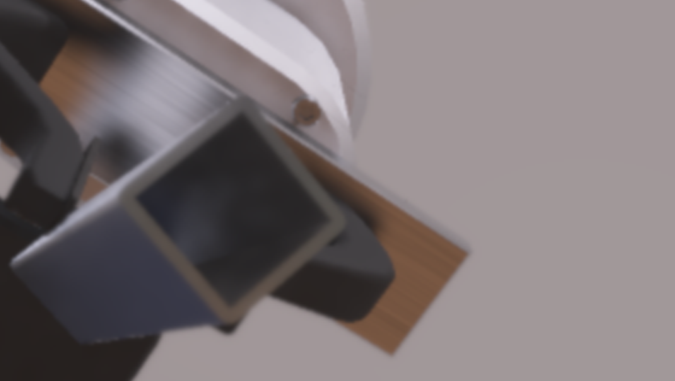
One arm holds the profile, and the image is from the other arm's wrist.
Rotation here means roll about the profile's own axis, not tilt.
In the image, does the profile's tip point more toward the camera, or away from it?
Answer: Toward

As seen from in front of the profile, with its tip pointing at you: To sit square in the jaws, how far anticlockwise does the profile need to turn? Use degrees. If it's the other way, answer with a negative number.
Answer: 19

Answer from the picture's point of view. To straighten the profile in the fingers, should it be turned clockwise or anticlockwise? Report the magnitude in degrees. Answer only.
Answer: Anticlockwise, 19°

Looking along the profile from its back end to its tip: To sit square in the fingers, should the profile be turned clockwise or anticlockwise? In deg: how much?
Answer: Clockwise, 19°

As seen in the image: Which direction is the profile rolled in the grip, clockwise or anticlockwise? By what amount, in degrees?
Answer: Clockwise, 19°
